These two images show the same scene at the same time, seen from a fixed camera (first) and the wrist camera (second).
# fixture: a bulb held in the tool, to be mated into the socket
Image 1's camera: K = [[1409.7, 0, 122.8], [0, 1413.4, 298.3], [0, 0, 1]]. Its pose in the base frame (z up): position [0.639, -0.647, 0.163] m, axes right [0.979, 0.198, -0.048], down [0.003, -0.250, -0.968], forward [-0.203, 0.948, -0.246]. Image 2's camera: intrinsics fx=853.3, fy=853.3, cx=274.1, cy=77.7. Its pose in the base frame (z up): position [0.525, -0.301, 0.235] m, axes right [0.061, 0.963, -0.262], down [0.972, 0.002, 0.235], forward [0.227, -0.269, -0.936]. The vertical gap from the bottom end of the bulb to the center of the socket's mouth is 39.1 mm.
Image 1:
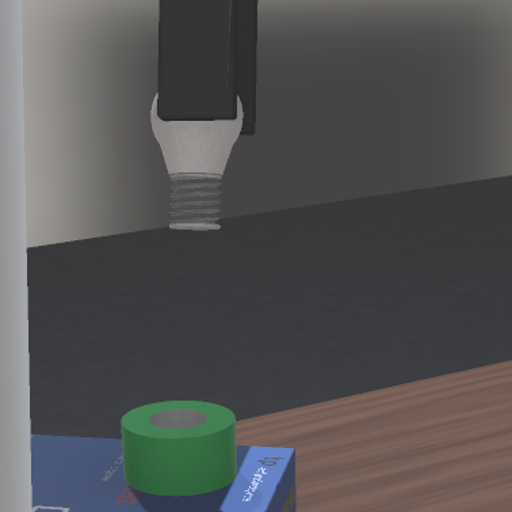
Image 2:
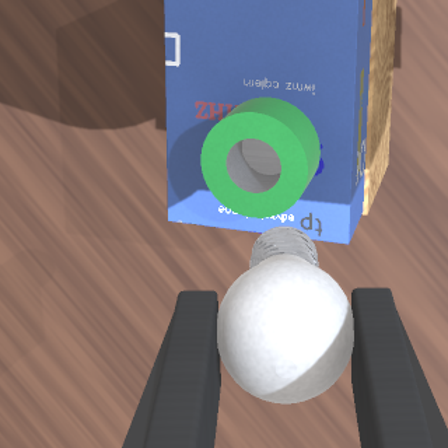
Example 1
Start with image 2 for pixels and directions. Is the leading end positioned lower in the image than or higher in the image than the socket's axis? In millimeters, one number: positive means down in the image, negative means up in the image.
1.5

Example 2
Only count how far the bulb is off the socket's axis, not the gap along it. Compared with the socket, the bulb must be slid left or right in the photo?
Left

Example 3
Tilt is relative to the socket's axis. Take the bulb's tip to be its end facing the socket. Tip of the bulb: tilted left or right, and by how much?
Left by 15.0°

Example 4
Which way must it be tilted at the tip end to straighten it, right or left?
right
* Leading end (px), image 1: (194, 228)
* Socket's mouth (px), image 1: (178, 418)
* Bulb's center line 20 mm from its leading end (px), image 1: (196, 139)
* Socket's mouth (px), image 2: (253, 165)
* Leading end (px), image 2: (283, 255)
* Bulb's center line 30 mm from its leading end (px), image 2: (285, 347)
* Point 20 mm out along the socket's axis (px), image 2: (225, 198)
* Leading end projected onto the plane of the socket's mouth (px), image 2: (328, 179)
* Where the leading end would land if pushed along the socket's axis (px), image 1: (200, 394)

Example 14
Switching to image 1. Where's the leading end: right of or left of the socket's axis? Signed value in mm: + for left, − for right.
-5.3

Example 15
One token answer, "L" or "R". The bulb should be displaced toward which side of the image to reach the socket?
L
